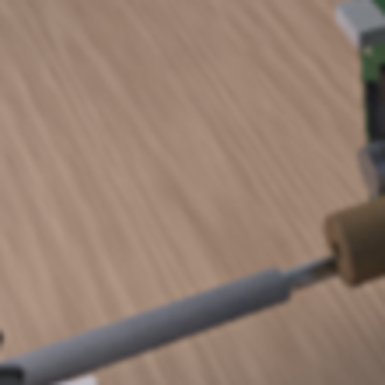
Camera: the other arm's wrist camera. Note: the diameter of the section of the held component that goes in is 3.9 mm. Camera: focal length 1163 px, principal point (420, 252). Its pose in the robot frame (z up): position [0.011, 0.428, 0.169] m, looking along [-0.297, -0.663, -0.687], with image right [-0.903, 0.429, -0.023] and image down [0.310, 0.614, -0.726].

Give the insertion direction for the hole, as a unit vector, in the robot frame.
[-1.00, 0.00, 0.00]
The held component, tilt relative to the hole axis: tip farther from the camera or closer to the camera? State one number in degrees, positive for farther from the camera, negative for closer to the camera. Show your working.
If it were straight, the held component would be seen about 77° from end-on
It's seen about 64° from end-on
Its back end leans 77 - 64 = 13° closer to the camera, so its tip points farther from the camera
Final answer: 13
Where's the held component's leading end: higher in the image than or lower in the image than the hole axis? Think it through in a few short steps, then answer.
Tip at (333, 265), hole at (337, 252)
Gap along the axis ≈ 0.6 mm
Pushed straight in, it lands at (336, 264)
Its miss has a component of 11.1 px down in the image
Scale that way ≈ 6.13 px/mm
Offset = 11.1 / 6.13 = 1.8 mm
Final answer: lower
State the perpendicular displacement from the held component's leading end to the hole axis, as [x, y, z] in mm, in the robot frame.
[0.0, 0.8, 3.4]
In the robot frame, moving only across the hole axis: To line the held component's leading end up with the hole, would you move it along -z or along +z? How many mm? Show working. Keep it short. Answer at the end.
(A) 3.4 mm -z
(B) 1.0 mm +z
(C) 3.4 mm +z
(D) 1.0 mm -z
Move down in the image ≈ -1.8 mm, along [0.00, 0.71, -0.71]
Move farther from the camera ≈ -3.0 mm, along [0.00, -0.71, -0.71]
z: -1.8 × -0.71 + -3.0 × -0.71 = 3.4 mm
Final answer: C
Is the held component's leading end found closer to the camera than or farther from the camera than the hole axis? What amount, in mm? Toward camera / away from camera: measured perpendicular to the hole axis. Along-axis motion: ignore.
Hard to tell from this view: somewhere between 1.0 mm closer and 9.0 mm farther. A closer look or another angle would help.
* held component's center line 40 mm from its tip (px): (102, 347)
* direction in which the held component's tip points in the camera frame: [0.81, -0.29, 0.51]
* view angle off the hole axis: 77 degrees
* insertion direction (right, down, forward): [0.90, -0.31, 0.30]
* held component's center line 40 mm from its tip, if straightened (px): (93, 346)
